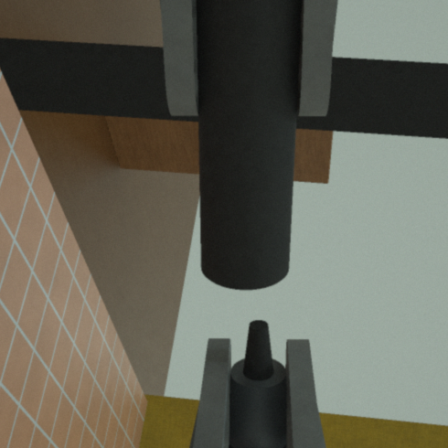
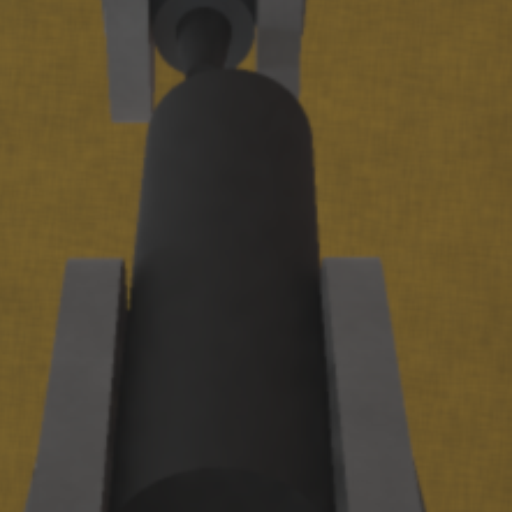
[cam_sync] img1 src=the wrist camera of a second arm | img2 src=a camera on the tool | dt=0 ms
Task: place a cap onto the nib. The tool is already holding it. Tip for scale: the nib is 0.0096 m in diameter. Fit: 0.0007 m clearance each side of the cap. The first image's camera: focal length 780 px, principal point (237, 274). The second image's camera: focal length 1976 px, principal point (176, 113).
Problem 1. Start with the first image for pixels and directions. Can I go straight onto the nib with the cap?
No. Tilt the cap's tail end 2.8° away from the camera, pivoting on its leading end. Shift the cap 2.1 mm right and 0.7 mm towards the camera. Then slide it straight on.
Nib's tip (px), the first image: (258, 324)
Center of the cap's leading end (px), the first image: (244, 268)
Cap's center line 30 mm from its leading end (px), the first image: (248, 62)
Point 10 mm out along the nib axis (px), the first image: (259, 265)
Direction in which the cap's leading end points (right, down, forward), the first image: [-0.01, 0.86, 0.51]
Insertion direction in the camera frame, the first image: [0.01, 0.89, 0.46]
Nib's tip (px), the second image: (203, 79)
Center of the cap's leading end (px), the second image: (229, 142)
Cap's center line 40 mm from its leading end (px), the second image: (222, 447)
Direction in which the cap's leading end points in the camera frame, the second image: [0.03, -0.44, 0.90]
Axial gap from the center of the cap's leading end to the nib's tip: 9.2 mm
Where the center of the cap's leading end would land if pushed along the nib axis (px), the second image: (228, 86)
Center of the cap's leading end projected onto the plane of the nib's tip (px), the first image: (245, 322)
